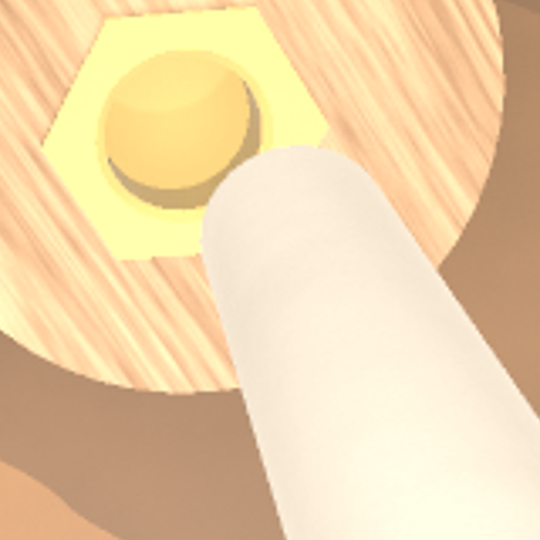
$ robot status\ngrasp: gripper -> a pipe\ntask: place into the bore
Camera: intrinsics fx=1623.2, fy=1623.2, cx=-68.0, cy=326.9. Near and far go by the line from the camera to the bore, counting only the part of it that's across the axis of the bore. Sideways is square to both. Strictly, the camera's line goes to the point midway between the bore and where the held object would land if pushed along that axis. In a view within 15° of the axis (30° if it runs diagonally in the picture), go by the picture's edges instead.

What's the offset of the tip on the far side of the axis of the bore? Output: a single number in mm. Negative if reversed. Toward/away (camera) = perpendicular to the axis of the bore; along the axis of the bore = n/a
7.8

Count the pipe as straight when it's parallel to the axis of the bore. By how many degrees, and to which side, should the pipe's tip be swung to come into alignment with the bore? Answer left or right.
2 degrees, left

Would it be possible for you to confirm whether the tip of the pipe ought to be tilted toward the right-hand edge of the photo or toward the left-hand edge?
It ought to be tilted toward the left-hand edge.

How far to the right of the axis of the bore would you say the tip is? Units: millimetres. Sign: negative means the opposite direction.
8.3

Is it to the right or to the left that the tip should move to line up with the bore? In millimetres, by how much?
left, 8.3 mm
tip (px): (294, 236)
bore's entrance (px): (184, 137)
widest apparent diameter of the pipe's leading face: 192 px
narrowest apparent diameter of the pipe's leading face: 174 px
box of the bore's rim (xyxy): [105, 58, 263, 212]
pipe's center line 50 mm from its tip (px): (347, 346)
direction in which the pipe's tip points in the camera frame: [0.05, -0.37, 0.93]
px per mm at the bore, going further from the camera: 4.7
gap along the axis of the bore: 59.4 mm
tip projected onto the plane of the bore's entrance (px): (238, 147)
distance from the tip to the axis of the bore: 11.4 mm
